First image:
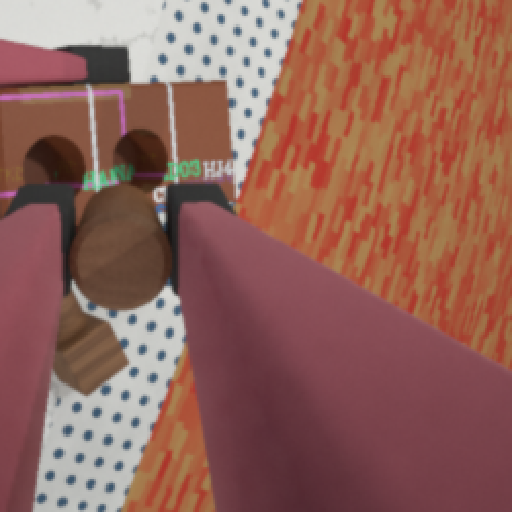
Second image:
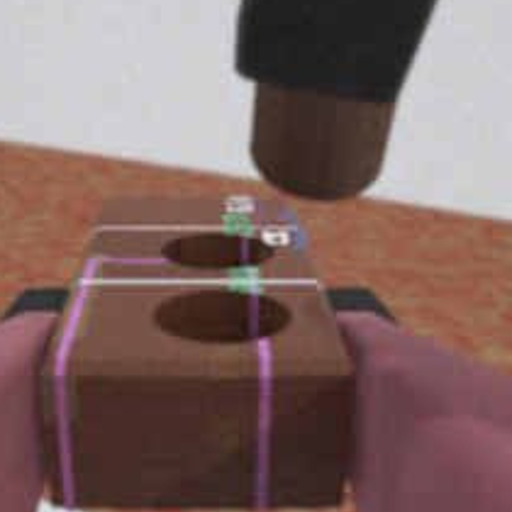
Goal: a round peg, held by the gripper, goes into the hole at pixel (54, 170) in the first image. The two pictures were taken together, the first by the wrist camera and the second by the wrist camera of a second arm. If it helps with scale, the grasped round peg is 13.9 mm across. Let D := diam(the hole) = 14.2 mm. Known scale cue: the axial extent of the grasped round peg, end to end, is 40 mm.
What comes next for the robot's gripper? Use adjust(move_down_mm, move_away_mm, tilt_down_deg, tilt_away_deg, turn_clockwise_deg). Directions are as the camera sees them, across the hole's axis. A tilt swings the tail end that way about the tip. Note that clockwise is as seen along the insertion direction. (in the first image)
adjust(-8.5, -6.8, -7, 31, 0)
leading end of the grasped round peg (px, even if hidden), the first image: (120, 219)
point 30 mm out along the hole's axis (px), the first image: (136, 172)
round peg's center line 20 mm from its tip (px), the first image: (120, 238)
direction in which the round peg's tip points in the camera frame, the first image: [-0.02, -0.04, 1.00]
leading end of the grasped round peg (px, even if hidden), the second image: (315, 160)
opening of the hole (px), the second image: (222, 314)
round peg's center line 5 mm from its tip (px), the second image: (321, 124)
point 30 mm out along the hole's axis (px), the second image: (224, 15)
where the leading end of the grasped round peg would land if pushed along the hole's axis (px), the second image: (309, 295)
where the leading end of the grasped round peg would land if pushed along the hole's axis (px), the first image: (81, 215)
